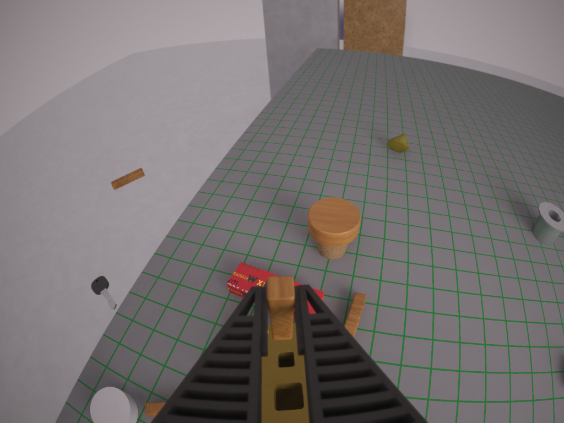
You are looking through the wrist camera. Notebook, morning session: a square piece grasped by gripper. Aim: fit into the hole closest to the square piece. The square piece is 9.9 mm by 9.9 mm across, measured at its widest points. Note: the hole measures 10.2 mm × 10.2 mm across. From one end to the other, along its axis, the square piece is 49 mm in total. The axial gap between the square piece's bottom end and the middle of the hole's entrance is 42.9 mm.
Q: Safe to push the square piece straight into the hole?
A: Not yet. Swing the square piece's upper end 2° left and 5° to the far side, pivoting on its tip. Shift the square piece 1.7 mm to the near side. Then slide it straight in.
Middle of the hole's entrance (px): (285, 359)
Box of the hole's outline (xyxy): [277, 351, 294, 367]
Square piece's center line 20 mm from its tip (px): (281, 316)
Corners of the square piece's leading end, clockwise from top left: (273, 323), (290, 322), (290, 338), (273, 339)
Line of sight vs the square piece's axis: 19°
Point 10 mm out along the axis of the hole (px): (285, 354)
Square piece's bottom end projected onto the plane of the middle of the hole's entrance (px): (286, 356)
